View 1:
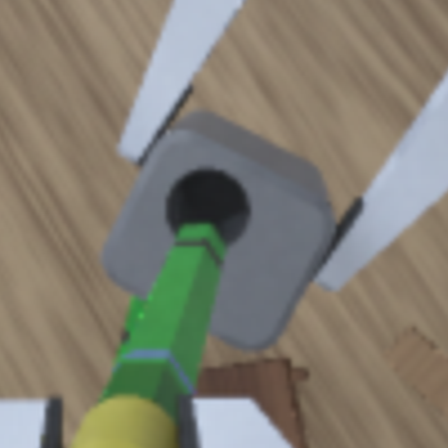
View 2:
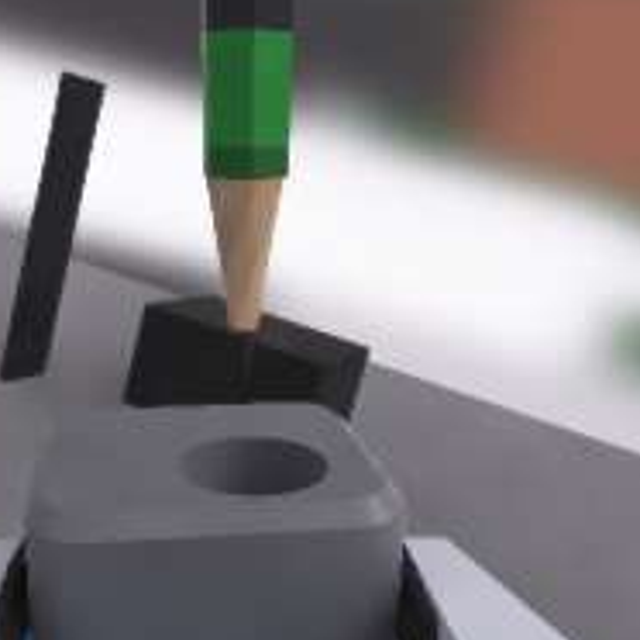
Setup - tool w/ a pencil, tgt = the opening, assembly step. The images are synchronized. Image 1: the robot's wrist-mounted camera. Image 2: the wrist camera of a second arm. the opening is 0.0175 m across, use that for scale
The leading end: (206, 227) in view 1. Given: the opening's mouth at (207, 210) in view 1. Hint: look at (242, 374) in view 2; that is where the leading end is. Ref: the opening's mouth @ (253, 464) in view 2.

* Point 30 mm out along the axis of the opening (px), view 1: (197, 236)
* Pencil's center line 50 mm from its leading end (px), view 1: (186, 282)
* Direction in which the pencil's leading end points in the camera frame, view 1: [0.12, -0.09, 0.99]
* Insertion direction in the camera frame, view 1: [0.12, -0.09, 0.99]
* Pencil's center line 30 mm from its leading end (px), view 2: (245, 100)
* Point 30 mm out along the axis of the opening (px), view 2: (256, 201)
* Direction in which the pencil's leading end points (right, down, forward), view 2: [0.00, 0.96, 0.26]
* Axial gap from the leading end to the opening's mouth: 0.0104 m
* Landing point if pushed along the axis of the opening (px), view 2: (242, 460)
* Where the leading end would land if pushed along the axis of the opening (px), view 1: (209, 218)

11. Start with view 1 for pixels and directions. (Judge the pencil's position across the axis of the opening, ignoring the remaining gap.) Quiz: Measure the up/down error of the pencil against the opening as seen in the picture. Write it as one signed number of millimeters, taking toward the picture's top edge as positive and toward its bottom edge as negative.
-1.7 mm

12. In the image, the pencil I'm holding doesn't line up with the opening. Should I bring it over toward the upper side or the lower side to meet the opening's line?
upper

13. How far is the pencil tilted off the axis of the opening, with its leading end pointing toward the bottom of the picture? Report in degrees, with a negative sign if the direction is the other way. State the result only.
0

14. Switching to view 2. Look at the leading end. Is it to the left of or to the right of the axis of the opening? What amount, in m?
Left, 0.0013 m
